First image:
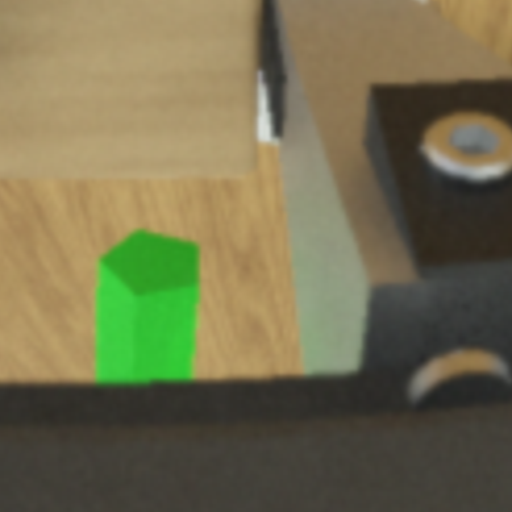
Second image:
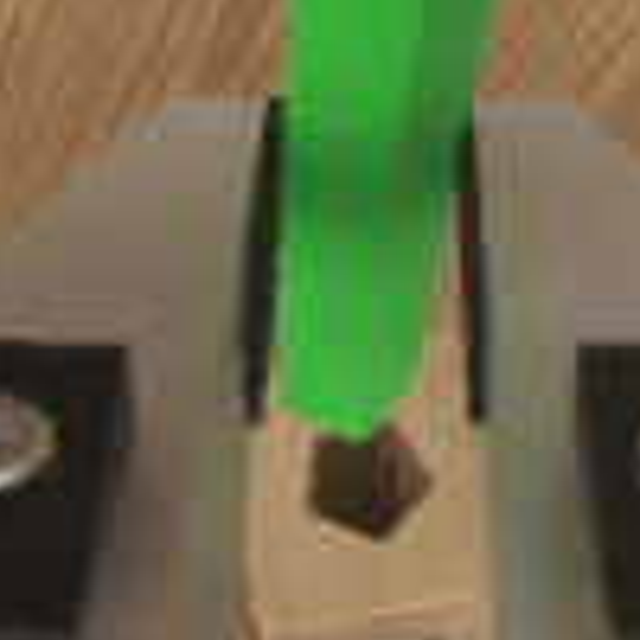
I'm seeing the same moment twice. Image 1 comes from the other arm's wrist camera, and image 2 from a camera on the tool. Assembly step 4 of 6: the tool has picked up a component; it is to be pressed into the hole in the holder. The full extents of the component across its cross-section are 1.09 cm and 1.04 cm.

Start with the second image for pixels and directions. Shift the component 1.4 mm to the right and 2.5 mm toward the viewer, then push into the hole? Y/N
No. Tilt the component's back end 4° to the left and 3° away from the viewer, pivoting on its tip. Then make that move, and guide it straight in.

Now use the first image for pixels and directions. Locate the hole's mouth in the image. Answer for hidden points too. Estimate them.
[123, 114]

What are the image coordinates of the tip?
[153, 261]

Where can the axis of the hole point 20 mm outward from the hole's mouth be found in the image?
[128, 277]

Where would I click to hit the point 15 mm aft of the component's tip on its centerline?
[148, 363]

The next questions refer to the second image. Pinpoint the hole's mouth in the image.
[366, 478]

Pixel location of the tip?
[341, 373]

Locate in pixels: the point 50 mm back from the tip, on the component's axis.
[375, 48]

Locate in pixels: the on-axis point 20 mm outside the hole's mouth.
[360, 388]

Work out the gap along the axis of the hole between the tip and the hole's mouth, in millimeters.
17.2 mm

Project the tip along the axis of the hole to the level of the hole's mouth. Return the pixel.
[348, 452]

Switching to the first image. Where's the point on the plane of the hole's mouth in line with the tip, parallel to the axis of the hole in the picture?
[150, 119]
